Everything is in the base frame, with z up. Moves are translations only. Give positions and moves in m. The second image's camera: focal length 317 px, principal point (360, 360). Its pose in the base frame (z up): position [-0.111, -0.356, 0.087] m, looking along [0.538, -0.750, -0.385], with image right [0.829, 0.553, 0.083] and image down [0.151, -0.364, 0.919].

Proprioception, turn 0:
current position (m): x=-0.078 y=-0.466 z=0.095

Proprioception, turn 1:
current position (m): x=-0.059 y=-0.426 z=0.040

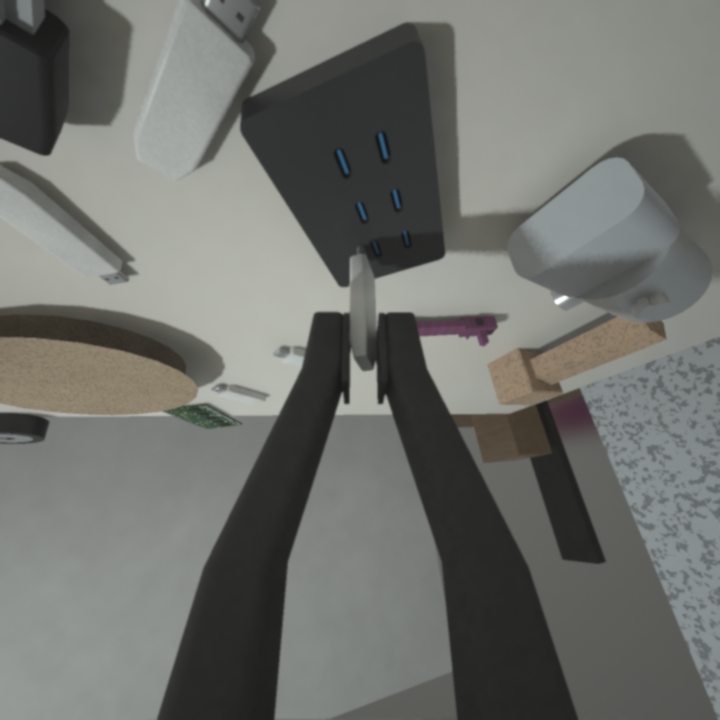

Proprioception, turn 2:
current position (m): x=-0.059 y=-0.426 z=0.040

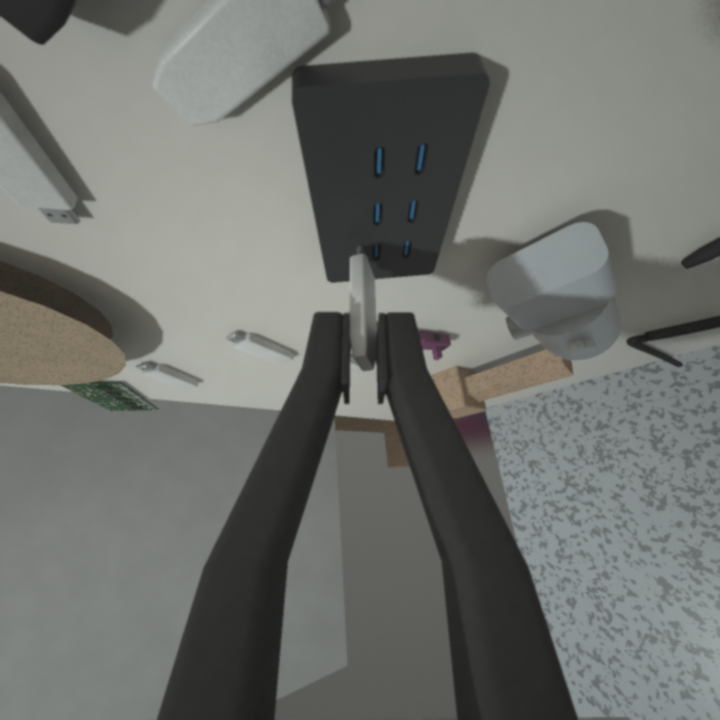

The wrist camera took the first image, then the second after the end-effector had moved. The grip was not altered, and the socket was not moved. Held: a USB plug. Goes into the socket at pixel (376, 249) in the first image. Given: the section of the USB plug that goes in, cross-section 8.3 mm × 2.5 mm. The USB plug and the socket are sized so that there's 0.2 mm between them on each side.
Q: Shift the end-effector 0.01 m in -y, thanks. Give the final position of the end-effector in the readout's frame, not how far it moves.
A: x=-0.059 y=-0.436 z=0.040
